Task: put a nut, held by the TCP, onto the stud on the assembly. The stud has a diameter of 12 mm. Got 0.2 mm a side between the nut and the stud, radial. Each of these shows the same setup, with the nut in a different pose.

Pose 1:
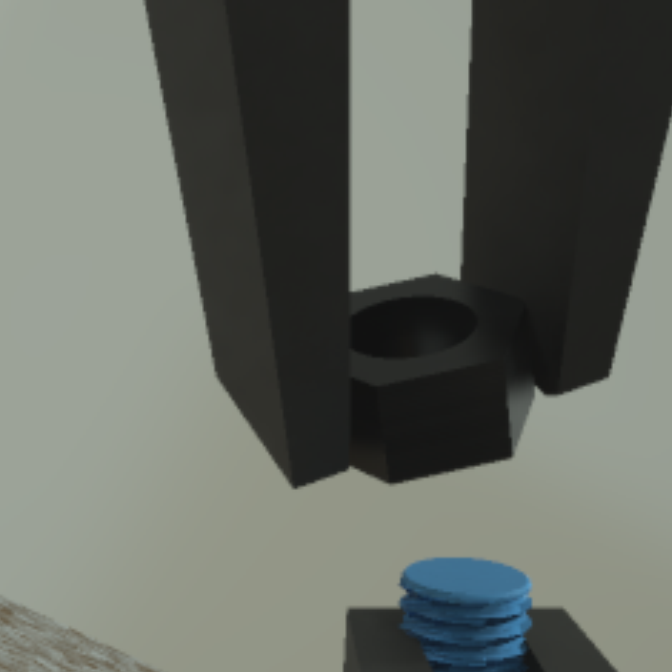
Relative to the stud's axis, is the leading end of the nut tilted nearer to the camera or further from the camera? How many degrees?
Further, 19°

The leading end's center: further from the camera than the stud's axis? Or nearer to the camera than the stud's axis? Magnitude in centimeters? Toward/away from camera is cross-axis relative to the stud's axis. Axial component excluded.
Further, 0.4 cm
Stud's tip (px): (465, 575)

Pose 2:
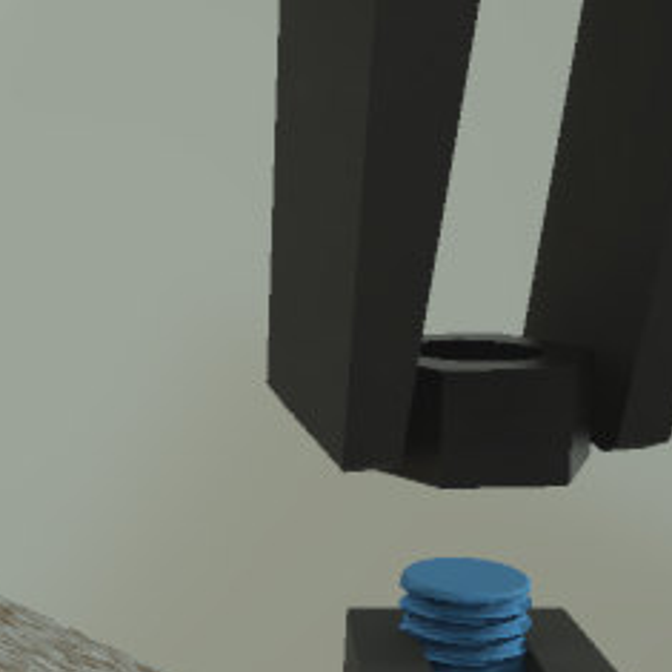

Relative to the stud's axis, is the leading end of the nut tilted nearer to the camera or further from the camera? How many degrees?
0°

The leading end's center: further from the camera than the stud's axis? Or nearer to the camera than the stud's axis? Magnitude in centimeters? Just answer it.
0.0 cm
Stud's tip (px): (465, 575)

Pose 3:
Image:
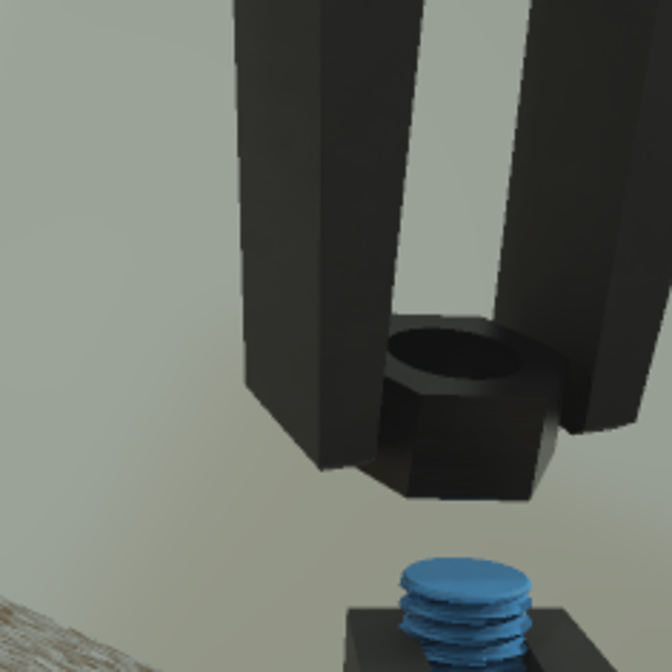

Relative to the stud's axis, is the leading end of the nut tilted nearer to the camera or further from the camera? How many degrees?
Further, 12°

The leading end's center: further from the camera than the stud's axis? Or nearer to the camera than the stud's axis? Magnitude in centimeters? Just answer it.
Further, 0.4 cm
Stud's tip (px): (465, 575)

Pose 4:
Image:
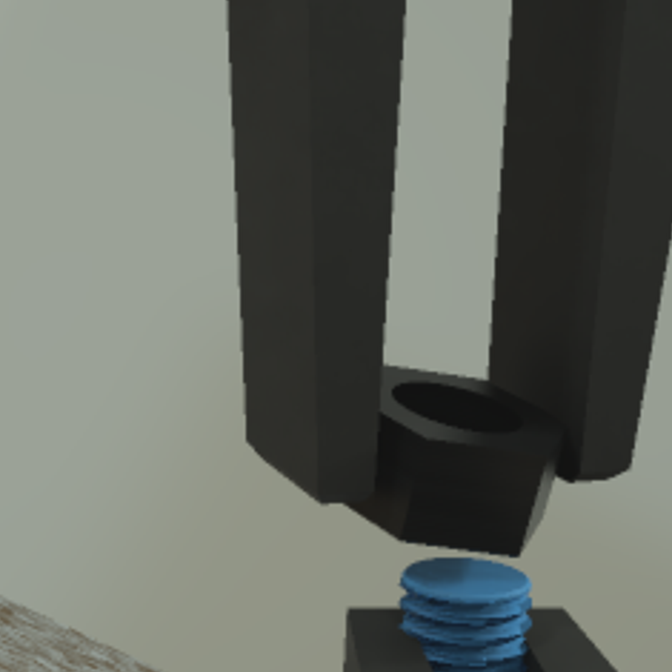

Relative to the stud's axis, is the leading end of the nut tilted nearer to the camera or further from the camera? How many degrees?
Further, 7°

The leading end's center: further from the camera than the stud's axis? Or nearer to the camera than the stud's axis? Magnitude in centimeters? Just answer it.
Further, 0.6 cm
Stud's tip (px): (465, 575)

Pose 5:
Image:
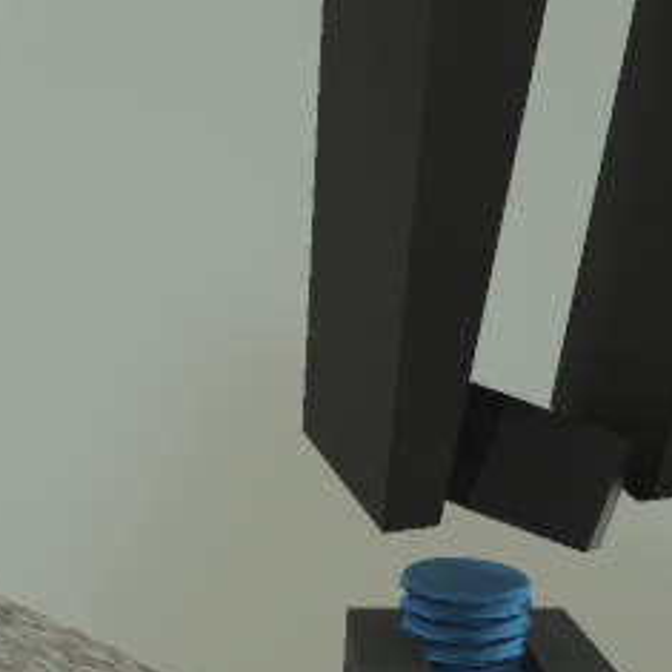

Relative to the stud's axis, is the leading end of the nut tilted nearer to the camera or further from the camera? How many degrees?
Nearer, 12°

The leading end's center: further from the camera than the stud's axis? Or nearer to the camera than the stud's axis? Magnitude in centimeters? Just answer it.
Nearer, 0.1 cm
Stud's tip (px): (465, 575)

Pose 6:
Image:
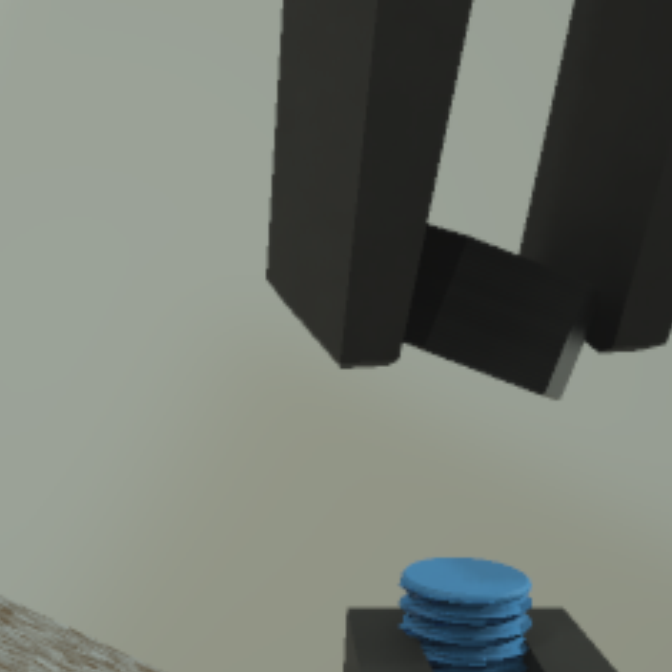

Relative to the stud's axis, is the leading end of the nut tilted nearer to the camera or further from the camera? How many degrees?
Nearer, 9°
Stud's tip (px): (465, 575)
